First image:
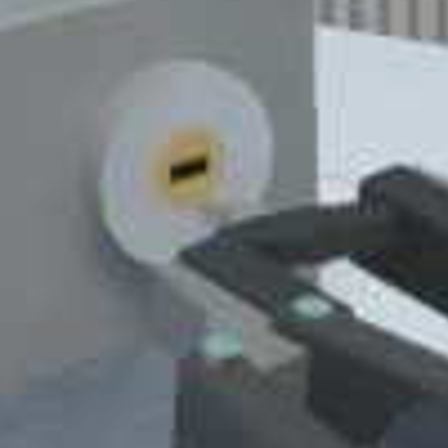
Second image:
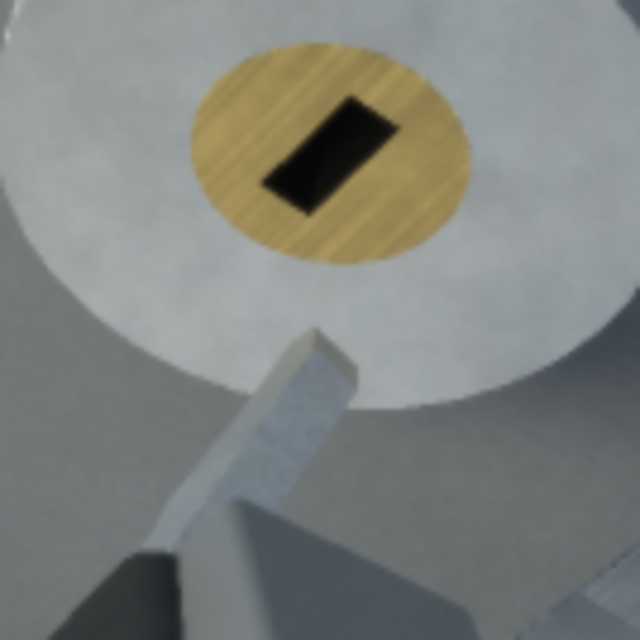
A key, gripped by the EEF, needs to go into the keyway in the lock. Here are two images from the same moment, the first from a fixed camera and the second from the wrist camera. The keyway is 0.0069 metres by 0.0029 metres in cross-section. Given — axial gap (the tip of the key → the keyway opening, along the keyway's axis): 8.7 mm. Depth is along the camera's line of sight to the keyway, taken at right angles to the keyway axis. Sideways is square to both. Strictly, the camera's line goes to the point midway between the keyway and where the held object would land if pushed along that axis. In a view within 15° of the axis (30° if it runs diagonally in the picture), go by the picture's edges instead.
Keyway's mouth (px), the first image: (189, 169)
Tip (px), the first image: (207, 209)
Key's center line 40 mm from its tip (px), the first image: (316, 238)
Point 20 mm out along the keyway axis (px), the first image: (268, 207)
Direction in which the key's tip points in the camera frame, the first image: [-0.39, -0.09, 0.92]
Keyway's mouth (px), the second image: (329, 156)
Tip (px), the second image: (324, 355)
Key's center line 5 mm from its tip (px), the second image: (273, 428)
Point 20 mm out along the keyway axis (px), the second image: (271, 466)
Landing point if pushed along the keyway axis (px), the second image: (347, 227)
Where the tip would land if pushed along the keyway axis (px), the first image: (174, 192)
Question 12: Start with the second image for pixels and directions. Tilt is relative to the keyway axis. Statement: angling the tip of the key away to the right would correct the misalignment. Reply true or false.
false
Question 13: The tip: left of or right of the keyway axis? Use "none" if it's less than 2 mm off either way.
none
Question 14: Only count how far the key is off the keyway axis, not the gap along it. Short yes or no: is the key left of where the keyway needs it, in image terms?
No
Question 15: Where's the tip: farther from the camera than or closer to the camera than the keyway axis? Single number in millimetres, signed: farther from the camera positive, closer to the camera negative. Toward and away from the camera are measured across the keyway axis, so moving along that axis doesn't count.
4.0
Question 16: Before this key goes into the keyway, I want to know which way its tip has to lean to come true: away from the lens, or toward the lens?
Away from the lens
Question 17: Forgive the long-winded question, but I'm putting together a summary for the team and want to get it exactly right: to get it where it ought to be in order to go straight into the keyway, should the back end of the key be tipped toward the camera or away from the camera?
Toward
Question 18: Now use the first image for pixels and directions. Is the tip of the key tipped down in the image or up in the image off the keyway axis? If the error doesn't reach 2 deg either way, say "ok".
Down
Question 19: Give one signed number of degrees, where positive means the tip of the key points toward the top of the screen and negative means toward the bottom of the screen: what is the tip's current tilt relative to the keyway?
-4
